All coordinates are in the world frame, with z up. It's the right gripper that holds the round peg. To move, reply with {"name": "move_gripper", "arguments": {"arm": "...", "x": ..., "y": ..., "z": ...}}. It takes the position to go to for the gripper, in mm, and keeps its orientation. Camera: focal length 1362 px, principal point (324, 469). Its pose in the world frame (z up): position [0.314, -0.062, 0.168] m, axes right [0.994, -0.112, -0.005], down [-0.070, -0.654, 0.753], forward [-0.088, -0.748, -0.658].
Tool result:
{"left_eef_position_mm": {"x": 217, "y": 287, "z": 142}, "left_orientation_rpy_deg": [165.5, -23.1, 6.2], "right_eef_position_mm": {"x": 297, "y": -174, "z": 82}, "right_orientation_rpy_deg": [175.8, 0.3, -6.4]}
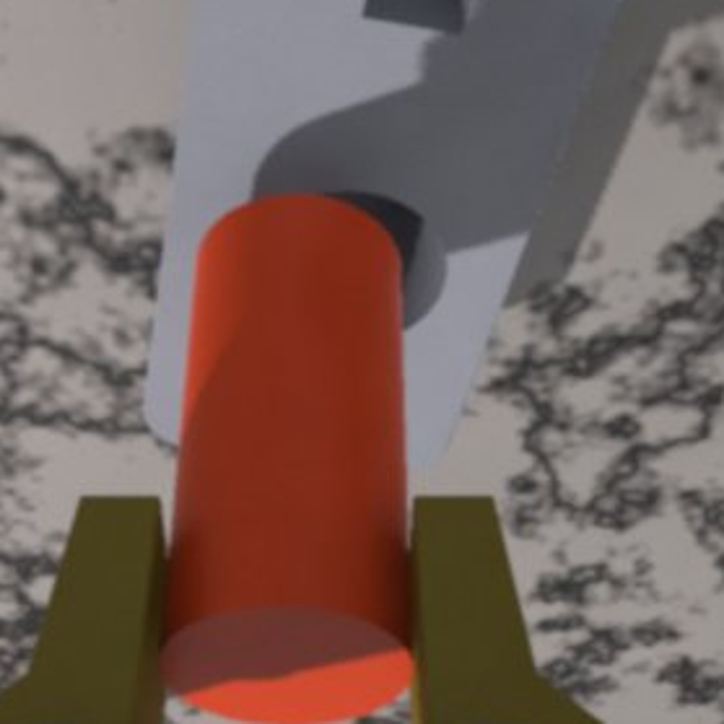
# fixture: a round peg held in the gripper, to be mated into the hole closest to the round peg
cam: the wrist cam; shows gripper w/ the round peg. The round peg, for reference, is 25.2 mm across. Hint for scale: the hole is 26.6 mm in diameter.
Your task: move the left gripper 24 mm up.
{"name": "move_gripper", "arguments": {"arm": "left", "x": 217, "y": 287, "z": 166}}
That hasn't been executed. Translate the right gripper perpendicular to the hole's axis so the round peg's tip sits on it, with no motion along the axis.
{"name": "move_gripper", "arguments": {"arm": "right", "x": 302, "y": -183, "z": 82}}
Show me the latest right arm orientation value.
[175.8, 0.3, -6.4]
